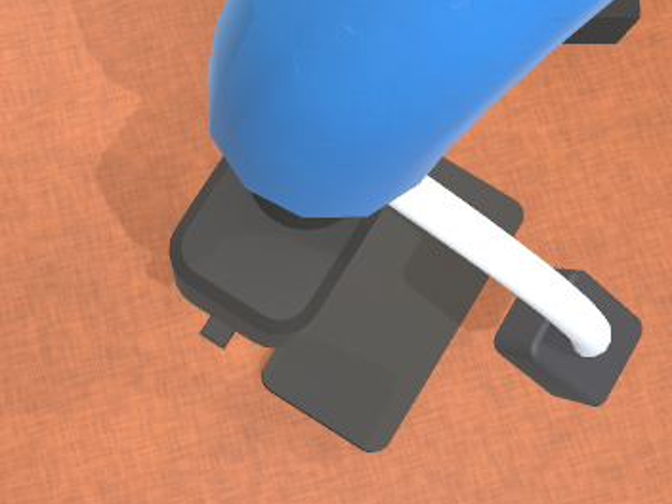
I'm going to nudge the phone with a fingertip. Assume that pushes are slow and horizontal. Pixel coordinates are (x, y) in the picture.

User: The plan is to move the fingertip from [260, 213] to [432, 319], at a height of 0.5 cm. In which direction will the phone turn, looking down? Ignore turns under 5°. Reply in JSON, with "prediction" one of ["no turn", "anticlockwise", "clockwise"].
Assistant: {"prediction": "no turn"}
